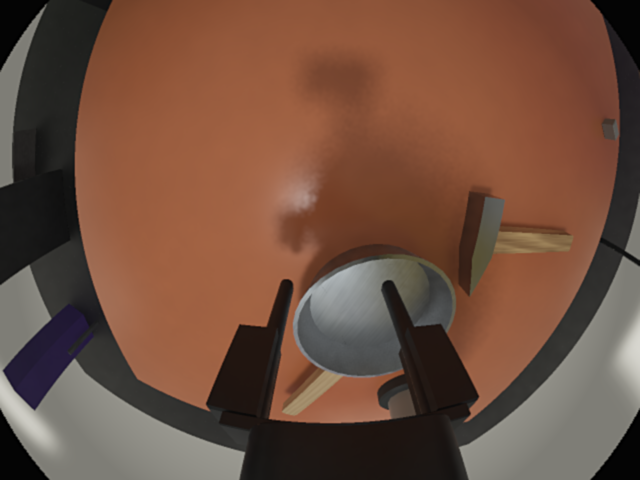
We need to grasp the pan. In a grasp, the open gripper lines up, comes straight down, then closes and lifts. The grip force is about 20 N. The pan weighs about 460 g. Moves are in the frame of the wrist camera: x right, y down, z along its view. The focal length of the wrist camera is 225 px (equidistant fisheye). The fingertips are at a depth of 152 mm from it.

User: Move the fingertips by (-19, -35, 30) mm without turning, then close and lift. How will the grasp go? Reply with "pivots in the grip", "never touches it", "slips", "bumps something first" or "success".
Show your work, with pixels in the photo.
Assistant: Open fingertips: (275, 235) and (349, 237)
Their height above the table: 4 mm
Way in: a finger hits the pan at (361, 262).
Answer: bumps something first
